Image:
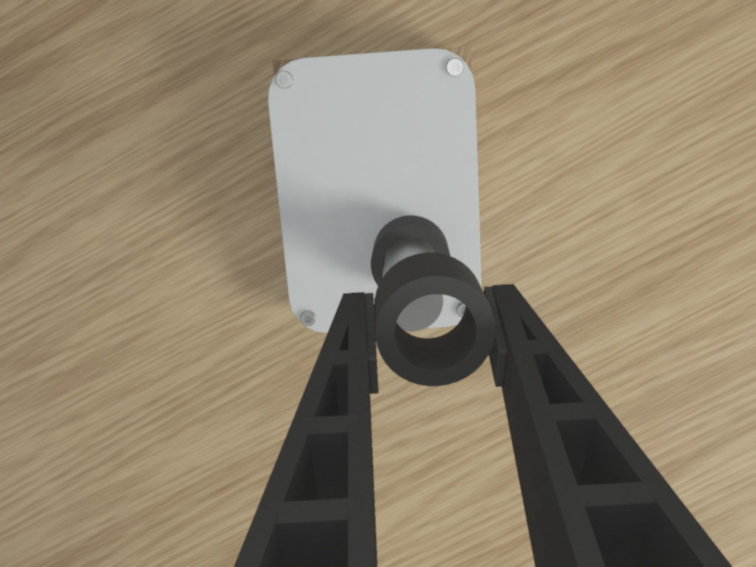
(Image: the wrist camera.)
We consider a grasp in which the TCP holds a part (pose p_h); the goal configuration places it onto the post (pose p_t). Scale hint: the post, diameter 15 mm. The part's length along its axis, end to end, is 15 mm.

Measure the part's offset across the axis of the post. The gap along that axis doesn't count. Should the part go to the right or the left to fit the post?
It should go to the left.
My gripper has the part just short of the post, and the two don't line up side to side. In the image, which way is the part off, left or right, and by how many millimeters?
Right, 4 mm
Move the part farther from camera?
Yes
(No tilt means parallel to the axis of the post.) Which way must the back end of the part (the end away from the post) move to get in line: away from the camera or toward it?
Toward it
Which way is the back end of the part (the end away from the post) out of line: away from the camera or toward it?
Away from the camera
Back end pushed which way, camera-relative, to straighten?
Toward the camera.
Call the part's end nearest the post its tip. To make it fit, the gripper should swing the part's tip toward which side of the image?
Right
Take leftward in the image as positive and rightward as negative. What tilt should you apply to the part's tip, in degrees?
-3°
